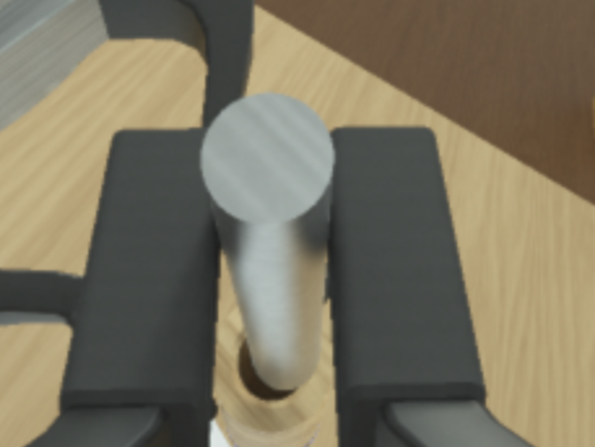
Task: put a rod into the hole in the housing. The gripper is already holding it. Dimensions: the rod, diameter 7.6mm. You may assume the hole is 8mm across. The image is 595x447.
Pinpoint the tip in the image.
(285, 351)
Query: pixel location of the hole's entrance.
(272, 360)
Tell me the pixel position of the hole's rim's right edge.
(307, 360)
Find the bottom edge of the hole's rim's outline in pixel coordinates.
(271, 400)
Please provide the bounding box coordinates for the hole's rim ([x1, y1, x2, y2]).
[237, 322, 307, 400]
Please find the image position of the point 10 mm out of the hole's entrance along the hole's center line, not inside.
(272, 342)
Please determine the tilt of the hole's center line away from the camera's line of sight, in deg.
9°
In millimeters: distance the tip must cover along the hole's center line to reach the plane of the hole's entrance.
Unclear when looking along the axis: probably 0 to 14 mm. A side view would help.
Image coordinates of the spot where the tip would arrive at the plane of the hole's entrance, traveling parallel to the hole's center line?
(285, 355)
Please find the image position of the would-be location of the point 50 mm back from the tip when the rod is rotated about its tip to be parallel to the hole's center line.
(292, 215)
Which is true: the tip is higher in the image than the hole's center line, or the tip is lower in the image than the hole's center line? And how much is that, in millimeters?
higher, 0.5 mm
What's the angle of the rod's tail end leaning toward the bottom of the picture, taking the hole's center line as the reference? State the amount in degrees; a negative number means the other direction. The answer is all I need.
1
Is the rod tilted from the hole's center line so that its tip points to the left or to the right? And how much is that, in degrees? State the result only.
right, 1°
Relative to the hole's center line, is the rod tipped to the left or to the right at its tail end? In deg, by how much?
left, 1°
